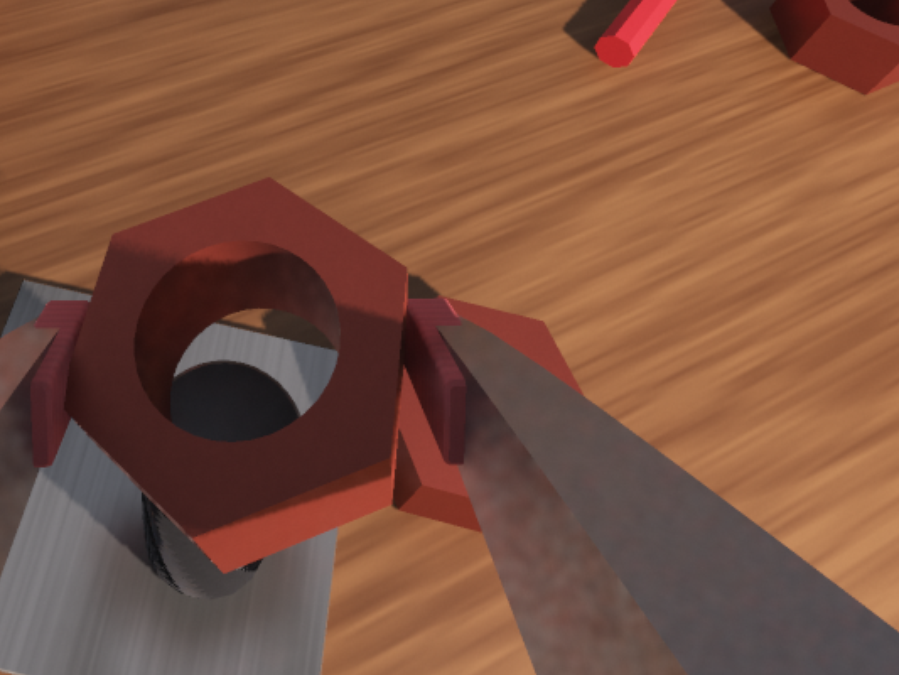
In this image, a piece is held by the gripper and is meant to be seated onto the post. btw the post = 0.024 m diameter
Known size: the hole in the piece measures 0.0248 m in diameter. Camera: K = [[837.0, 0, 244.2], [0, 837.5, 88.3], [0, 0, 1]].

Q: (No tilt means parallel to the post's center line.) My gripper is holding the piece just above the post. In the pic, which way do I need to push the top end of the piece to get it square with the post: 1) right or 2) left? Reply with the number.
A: 1

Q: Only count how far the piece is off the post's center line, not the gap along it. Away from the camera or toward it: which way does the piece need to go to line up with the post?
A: toward

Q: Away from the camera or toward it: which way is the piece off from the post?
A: away

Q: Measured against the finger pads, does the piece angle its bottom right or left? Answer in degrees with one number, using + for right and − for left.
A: 8

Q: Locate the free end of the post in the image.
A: (224, 440)

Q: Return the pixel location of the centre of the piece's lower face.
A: (258, 393)

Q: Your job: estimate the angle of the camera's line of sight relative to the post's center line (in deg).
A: 16°

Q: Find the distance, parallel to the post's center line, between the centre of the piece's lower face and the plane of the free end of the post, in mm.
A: 5 mm

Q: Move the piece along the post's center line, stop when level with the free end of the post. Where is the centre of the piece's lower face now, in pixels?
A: (255, 404)
